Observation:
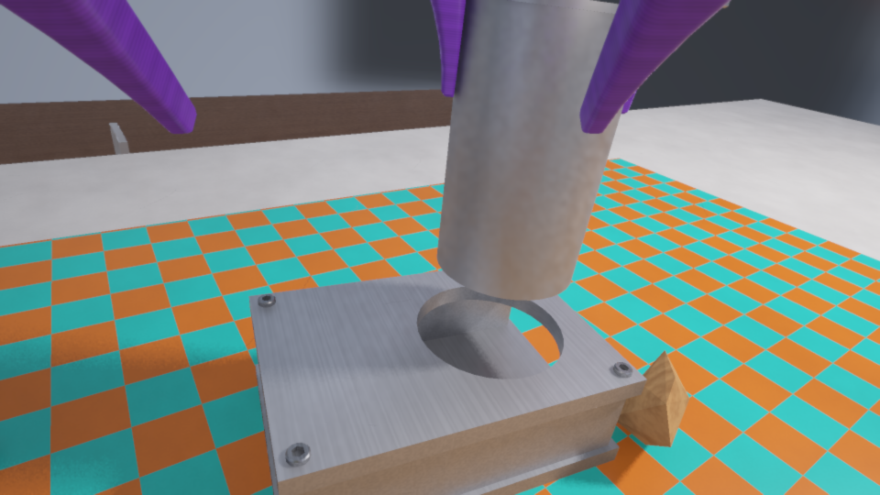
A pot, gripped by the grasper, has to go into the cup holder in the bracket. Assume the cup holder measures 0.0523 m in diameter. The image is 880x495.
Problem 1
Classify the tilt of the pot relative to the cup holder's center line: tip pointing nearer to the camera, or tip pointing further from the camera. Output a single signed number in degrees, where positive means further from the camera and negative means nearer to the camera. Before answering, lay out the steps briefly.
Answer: If it were straight, the pot would be seen about 61° from end-on
It's seen about 63° from end-on
Its back end leans 63 - 61 = 2° further from the camera, so its tip points nearer to the camera
Answer: -2
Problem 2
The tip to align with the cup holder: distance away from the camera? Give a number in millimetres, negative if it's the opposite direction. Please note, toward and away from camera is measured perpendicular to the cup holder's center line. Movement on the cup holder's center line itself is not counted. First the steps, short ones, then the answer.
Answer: Tip at (503, 262), cup holder at (490, 326)
Gap along the axis ≈ 24.7 mm
Pushed straight in, it lands at (492, 321)
Its miss has a component of 5.6 px further from the camera
Scale that way ≈ 1.65 px/mm
Offset = 5.6 / 1.65 = 3.4 mm
Answer: -3.4
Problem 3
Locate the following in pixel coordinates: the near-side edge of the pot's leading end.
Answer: (497, 297)
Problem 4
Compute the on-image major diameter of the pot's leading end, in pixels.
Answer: 136 px
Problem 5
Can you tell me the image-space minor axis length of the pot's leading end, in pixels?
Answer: 63 px
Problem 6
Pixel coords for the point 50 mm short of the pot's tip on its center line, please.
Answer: (533, 113)
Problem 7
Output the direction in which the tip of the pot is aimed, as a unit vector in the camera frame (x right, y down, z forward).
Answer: [-0.11, 0.88, 0.45]
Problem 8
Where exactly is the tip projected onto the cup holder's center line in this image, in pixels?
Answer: (501, 267)
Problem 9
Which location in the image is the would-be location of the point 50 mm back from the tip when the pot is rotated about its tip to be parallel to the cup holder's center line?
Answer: (532, 114)
